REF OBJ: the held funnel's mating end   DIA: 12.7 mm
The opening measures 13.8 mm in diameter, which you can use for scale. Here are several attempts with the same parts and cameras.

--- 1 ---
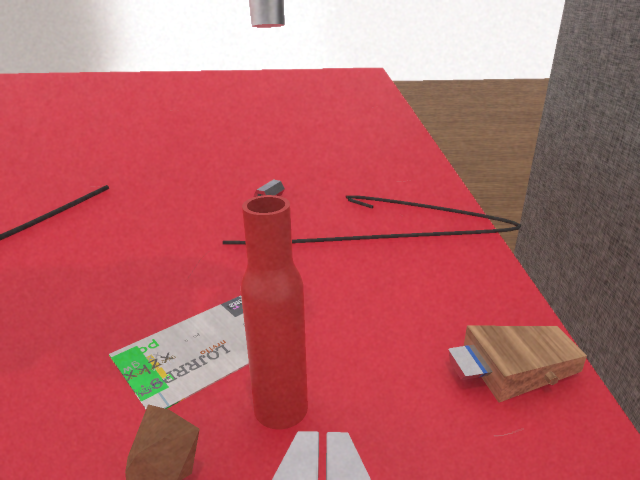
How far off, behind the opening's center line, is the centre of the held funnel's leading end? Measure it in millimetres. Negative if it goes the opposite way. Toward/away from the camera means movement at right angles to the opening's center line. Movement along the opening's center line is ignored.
0.4
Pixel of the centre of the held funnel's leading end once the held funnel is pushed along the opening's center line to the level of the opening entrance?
(278, 203)

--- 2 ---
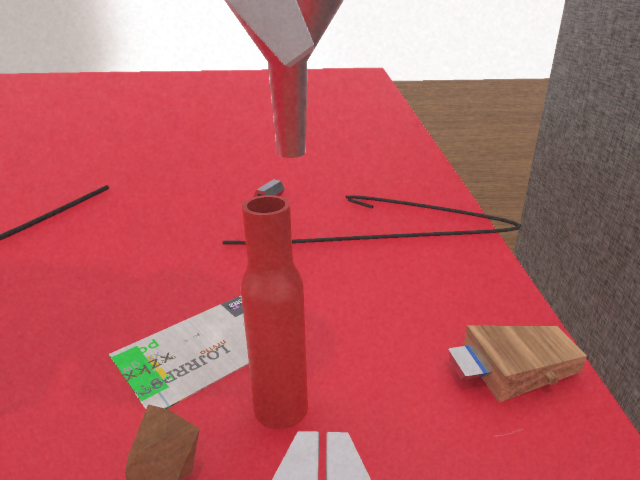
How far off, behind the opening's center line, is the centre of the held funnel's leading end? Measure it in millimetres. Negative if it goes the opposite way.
3.6
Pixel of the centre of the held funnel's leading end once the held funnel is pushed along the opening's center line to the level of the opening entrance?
(293, 199)

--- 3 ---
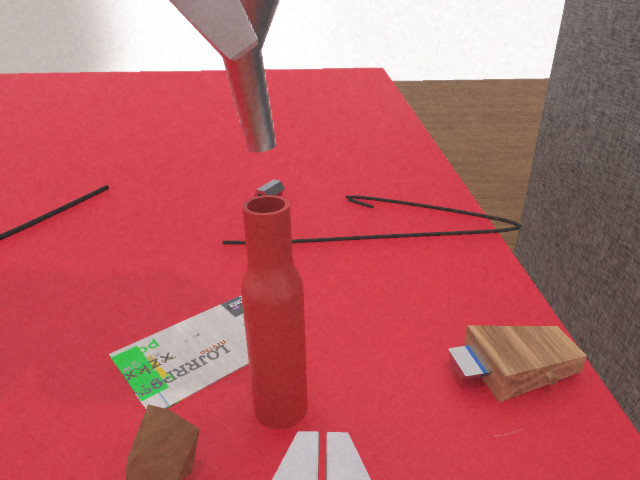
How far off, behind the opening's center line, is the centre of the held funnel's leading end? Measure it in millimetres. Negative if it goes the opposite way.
2.4
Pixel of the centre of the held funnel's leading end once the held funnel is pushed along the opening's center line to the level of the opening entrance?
(266, 202)

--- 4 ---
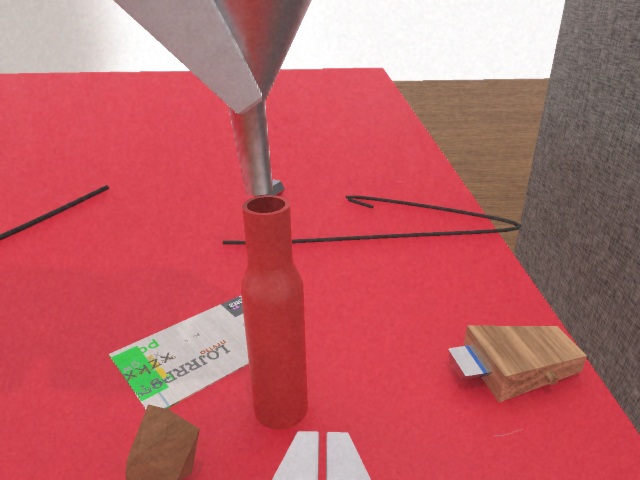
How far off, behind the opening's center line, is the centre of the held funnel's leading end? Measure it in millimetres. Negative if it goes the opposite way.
3.7
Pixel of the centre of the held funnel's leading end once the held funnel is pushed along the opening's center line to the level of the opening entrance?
(259, 200)

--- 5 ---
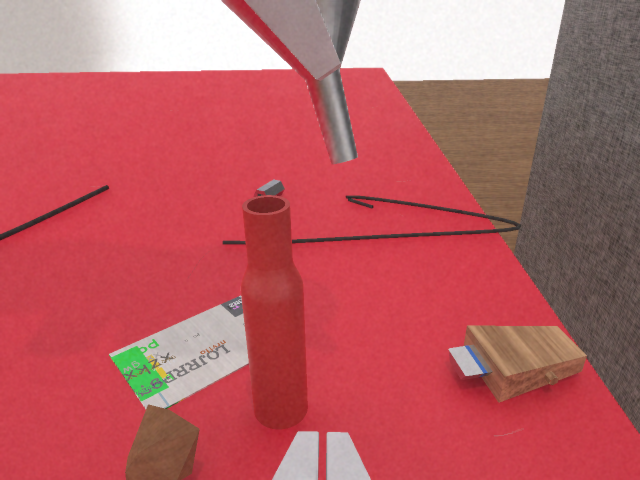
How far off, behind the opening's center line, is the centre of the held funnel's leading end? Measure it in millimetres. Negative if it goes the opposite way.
10.4
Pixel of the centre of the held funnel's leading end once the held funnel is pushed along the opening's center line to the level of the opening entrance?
(344, 191)

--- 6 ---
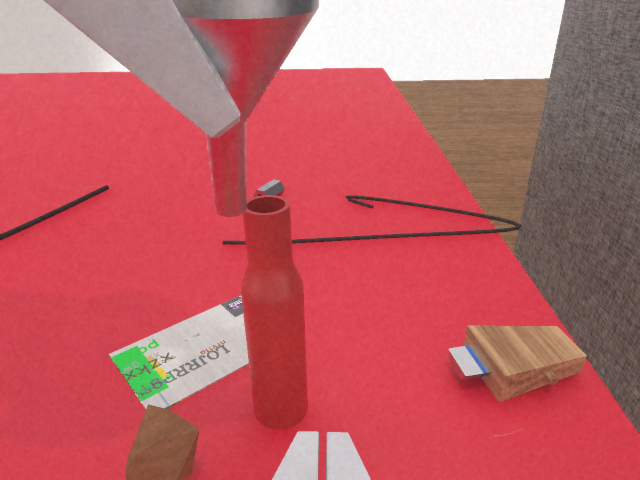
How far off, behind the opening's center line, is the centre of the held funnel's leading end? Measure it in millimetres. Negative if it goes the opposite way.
-9.6
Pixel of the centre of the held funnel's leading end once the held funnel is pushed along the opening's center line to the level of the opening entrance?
(232, 219)

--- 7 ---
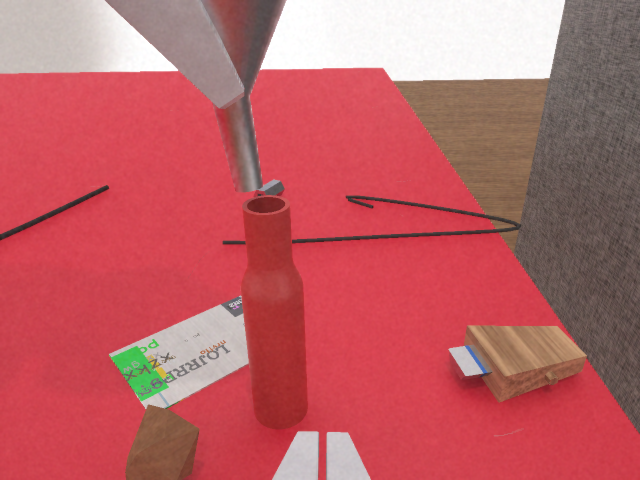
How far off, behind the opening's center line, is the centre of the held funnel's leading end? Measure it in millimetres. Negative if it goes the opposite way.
2.1
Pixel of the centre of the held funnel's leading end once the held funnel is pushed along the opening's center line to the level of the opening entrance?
(250, 203)

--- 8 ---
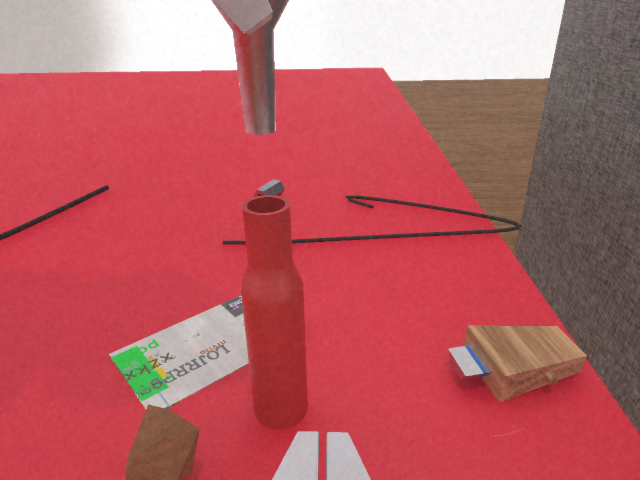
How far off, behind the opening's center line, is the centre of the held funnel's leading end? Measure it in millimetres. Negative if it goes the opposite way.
0.0
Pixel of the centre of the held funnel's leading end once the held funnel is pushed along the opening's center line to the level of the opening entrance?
(266, 204)
